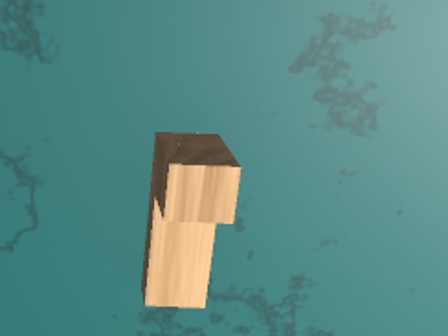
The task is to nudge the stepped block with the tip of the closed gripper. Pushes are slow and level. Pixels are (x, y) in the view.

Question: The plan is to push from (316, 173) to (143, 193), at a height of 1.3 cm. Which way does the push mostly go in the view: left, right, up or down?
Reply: left

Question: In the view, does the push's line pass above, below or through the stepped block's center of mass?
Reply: Above it

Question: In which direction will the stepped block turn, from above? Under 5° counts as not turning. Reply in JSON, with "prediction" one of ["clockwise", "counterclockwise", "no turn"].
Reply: {"prediction": "counterclockwise"}
